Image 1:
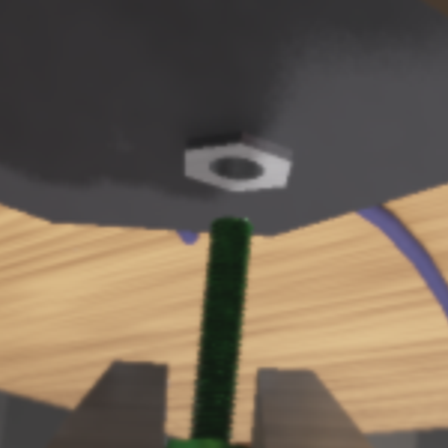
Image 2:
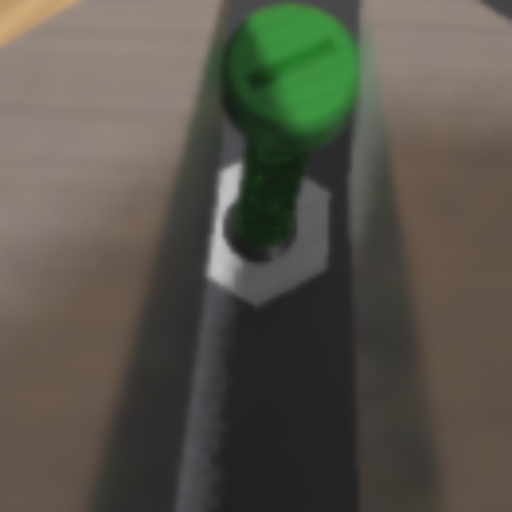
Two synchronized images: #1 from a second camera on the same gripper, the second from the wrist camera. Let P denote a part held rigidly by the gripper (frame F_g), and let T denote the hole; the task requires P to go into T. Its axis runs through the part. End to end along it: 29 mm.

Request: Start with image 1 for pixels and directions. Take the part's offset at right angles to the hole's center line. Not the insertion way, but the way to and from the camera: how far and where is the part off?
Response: 2 mm too close to the camera

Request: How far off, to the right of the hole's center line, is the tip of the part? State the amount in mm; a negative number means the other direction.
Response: 0

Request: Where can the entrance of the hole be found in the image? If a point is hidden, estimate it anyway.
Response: (236, 168)

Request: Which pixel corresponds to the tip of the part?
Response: (232, 224)

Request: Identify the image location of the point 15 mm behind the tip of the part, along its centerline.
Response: (219, 352)

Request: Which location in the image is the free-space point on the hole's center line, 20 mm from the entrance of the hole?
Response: (219, 333)

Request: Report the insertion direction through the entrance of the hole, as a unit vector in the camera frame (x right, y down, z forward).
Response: [0.10, -0.96, 0.27]

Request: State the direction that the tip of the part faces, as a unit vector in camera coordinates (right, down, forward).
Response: [0.10, -0.96, 0.27]

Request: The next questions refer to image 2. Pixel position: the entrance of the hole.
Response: (259, 226)

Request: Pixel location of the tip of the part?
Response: (263, 220)

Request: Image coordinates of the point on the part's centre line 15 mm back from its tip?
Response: (277, 148)

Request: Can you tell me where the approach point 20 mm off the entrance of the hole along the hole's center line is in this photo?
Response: (277, 134)

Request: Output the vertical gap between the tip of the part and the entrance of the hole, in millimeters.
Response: 8

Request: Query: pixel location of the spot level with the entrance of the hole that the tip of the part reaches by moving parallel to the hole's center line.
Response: (257, 252)

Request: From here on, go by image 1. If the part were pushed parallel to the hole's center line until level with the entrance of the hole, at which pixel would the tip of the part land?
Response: (238, 160)

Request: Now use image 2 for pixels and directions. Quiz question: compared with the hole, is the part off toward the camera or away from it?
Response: Toward it

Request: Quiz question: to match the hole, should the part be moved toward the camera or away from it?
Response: Away from it
